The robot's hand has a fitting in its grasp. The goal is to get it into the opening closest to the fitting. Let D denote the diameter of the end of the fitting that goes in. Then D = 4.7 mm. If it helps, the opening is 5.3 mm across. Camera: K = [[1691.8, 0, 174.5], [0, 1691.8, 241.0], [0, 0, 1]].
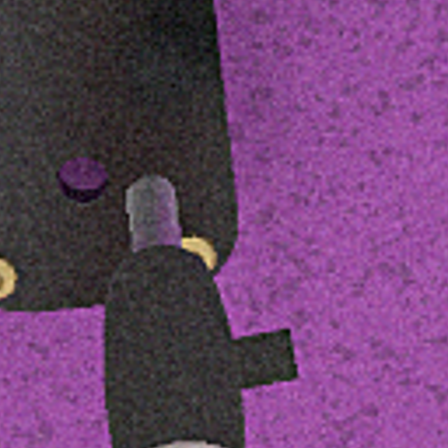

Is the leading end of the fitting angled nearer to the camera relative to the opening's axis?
yes
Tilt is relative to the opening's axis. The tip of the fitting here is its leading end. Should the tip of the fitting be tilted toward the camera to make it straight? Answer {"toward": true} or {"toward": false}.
{"toward": false}
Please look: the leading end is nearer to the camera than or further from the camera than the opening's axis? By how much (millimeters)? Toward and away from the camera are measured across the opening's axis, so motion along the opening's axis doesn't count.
nearer, 5.0 mm
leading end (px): x=151, y=194
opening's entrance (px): x=82, y=181
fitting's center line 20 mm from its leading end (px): x=166, y=334
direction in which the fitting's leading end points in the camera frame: [-0.08, -0.64, 0.76]
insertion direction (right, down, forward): [0.00, -0.49, 0.87]
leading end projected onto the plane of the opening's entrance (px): x=152, y=142
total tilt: 11°
